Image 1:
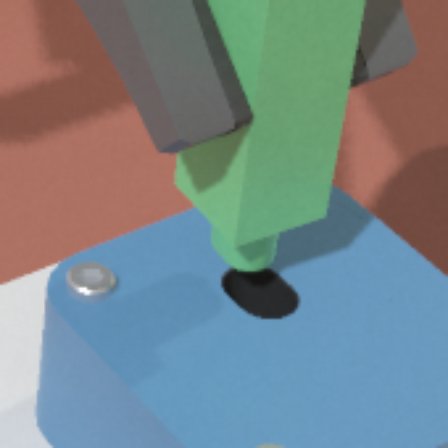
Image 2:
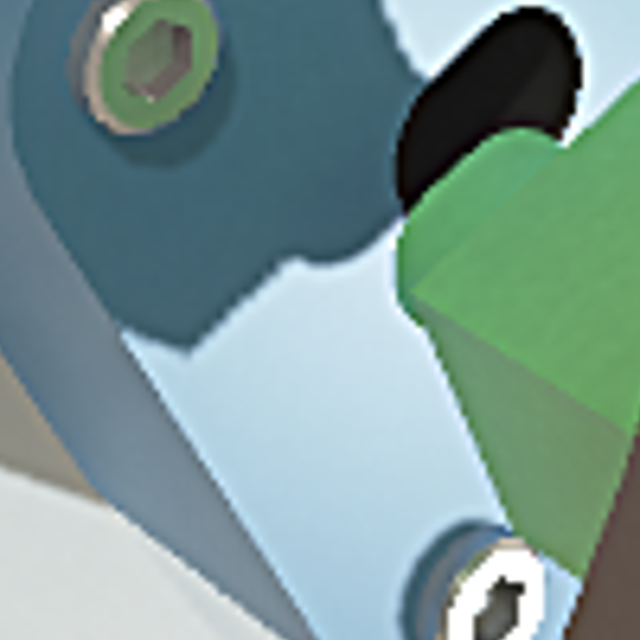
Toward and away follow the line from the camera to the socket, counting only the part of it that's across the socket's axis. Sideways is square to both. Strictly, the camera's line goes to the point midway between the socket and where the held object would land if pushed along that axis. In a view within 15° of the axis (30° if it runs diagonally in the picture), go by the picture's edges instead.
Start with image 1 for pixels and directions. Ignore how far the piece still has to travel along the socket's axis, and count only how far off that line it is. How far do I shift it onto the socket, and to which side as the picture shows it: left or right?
3 mm to the right
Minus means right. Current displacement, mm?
3 mm
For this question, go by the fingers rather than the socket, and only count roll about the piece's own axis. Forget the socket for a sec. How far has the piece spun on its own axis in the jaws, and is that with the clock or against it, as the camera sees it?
5 degrees with the clock
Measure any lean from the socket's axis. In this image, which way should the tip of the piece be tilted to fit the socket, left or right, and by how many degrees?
Left, 2 degrees
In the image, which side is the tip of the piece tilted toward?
Right
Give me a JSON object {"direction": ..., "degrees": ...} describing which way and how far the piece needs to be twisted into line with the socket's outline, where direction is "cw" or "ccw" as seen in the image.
{"direction": "ccw", "degrees": 5}
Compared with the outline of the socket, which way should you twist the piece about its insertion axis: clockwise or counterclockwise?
Twist it counterclockwise.
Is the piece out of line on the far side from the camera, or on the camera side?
On the far side from the camera, 3 mm.
